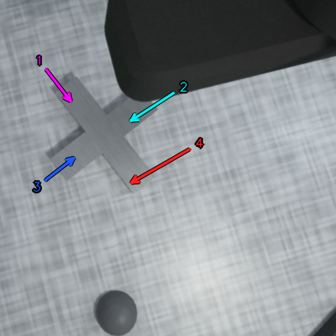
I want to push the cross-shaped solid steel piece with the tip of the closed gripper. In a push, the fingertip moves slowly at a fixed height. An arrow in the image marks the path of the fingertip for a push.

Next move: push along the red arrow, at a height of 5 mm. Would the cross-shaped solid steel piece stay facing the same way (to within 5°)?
No.
